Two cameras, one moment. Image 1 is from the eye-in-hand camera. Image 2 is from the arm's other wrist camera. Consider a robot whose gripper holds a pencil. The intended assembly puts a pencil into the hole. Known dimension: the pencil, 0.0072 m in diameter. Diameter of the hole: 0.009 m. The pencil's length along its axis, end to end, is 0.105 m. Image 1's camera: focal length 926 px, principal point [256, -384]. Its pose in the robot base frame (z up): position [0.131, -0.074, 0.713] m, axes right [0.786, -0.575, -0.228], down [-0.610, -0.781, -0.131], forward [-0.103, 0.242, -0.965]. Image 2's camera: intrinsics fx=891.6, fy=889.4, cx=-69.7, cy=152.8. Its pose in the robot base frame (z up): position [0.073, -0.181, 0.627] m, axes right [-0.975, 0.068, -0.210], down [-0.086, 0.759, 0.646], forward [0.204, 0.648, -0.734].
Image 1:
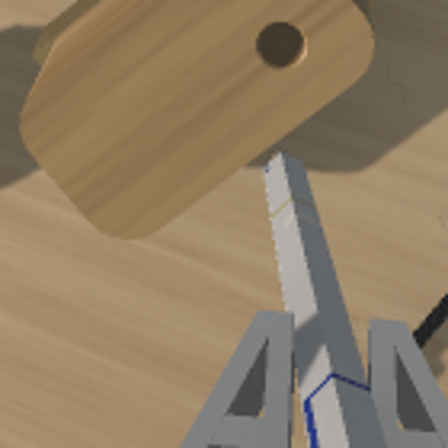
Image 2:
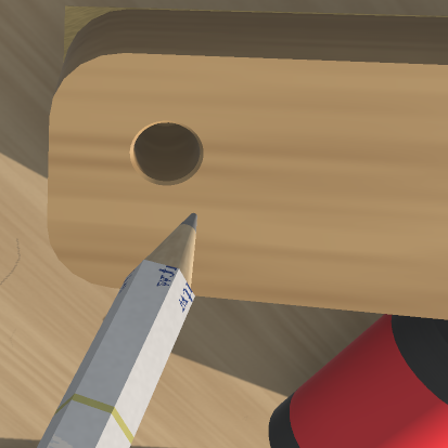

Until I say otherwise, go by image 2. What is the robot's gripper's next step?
Swing the pencil's tail end 18 degrees to the right and 9 degrees toward the viewer, pivoting on its leading end. Move the pencil 3.1 mm to the left and 3.2 mm away from the viewer. Then push it straight in.
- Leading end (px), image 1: [278, 151]
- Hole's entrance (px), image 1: [281, 45]
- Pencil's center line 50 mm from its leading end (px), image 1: [310, 290]
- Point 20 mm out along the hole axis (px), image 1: [278, 109]
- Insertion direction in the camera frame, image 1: [0.05, -0.09, 0.99]
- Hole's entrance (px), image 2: [166, 153]
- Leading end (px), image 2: [194, 215]
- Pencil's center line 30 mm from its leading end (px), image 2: [100, 410]
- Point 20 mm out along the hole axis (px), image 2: [167, 222]
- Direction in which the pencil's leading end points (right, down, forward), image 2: [0.48, -0.54, 0.69]
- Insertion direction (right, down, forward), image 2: [0.23, -0.41, 0.88]
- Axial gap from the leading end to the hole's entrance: 24.4 mm
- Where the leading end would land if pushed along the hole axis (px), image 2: [188, 131]
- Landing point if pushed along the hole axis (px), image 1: [282, 67]

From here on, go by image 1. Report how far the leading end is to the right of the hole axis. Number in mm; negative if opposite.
0.3

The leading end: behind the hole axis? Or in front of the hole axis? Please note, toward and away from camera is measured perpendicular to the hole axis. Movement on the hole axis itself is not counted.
Behind
